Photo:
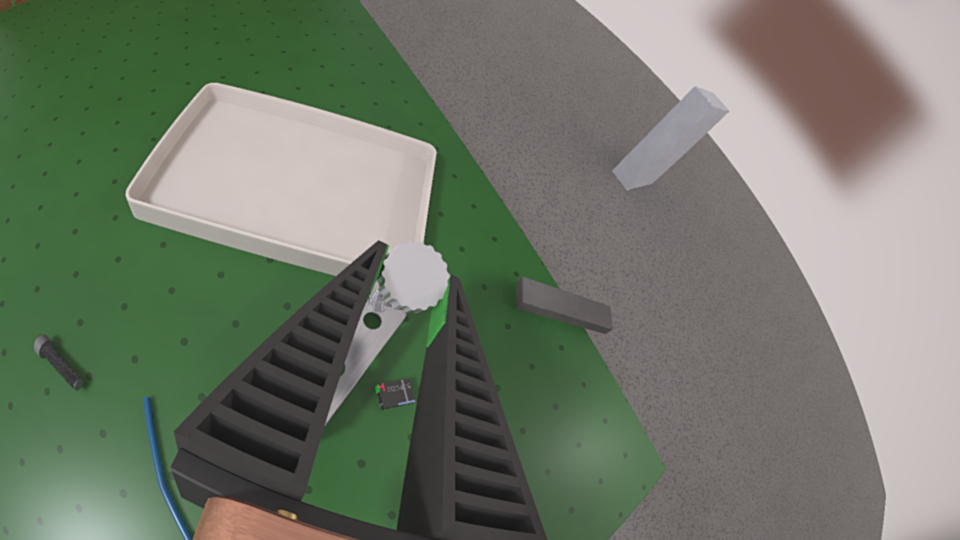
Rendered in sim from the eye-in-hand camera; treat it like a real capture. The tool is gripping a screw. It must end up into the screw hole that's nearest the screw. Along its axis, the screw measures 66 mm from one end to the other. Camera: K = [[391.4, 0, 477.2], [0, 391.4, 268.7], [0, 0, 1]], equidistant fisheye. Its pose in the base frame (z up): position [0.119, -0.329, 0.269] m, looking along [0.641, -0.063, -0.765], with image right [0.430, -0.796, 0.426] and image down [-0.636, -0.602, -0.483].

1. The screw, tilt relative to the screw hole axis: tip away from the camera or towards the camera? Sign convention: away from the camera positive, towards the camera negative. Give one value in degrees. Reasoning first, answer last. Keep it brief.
Tip at (376, 302)
50 mm back along its center line: (404, 283)
If it were straight, that would be at (400, 257)
The difference has a component of 19.5 px towards the camera
At about 1.88 px/mm, that's 19.5 / 1.88 = 10.4 mm
Its upper end leans asin(10.4 / 50) = 12° that way, so its tip points away from the camera
So: +12
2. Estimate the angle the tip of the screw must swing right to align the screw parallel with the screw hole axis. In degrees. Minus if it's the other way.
+8
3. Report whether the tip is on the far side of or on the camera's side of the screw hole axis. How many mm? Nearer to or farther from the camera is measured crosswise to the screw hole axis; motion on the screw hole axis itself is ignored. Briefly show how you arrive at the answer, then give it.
Tip at (376, 302), screw hole at (372, 320)
Gap along the axis ≈ 35.2 mm
Pushed straight in, it lands at (365, 325)
Its miss has a component of 7.9 px towards the camera
Scale that way ≈ 1.42 px/mm
Offset = 7.9 / 1.42 = 5.6 mm
So: Camera's side, 5.6 mm
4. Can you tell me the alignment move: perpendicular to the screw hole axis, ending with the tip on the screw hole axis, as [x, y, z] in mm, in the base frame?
[5.9, -1.5, 0.0]
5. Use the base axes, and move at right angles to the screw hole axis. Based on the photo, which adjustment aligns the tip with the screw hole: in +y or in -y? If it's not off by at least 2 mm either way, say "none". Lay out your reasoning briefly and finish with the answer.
Move right ≈ 2.5 mm, along [0.18, -0.98, 0.00]
Move away from the camera ≈ 5.6 mm, along [0.98, 0.18, 0.00]
y: 2.5 × -0.98 + 5.6 × 0.18 = -1.4 mm
So: none
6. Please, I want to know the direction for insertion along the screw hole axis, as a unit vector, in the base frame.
[0.00, 0.00, -1.00]
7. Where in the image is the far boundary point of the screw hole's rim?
(376, 312)
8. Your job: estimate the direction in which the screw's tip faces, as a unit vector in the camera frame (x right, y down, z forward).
[-0.48, 0.25, 0.84]
